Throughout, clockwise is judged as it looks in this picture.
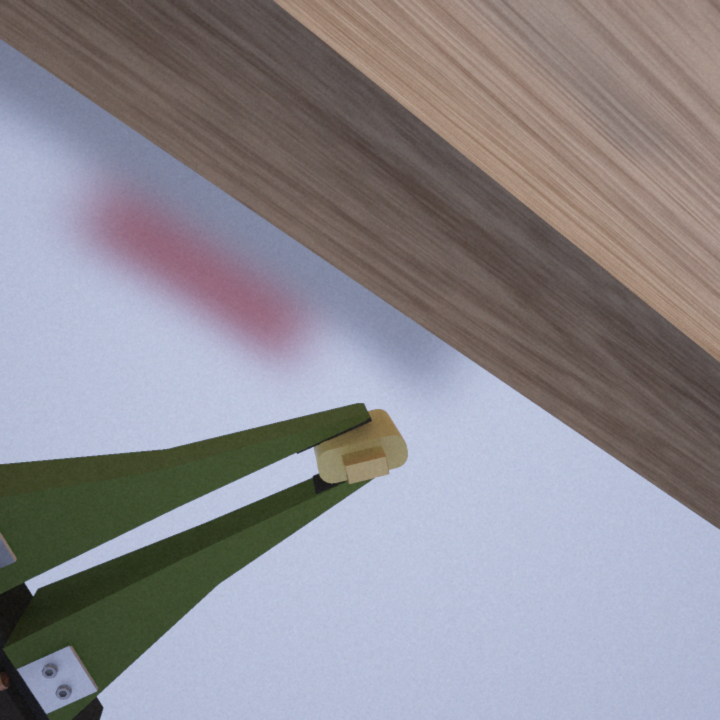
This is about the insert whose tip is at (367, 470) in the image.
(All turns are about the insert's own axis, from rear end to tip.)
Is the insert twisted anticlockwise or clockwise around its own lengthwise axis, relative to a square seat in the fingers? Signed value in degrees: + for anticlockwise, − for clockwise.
-11
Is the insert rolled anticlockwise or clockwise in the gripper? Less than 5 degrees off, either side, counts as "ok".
clockwise
